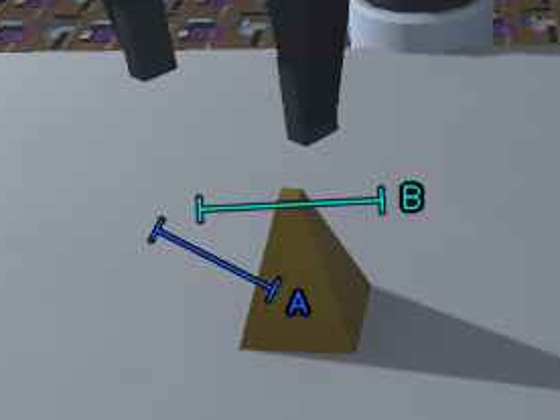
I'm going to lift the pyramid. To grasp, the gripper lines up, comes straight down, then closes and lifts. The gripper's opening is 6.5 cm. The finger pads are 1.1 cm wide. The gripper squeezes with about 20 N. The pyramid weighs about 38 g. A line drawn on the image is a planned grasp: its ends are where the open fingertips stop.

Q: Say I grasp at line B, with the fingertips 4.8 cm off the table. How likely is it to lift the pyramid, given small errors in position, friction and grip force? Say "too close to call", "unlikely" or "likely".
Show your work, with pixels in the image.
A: Open fingertips: [199, 209] and [381, 200]
Way in: clear.
The fingers overlap it by 0.6 cm from their tips.
Width at the pads: 1.1 cm
Once gripped, the pads press on it about 20° from head-on.
Weight: about 38 g
Center of mass: [303, 282], 0.1 cm horizontally from the middle of where it's gripped
The pads can hold that.
Answer: likely
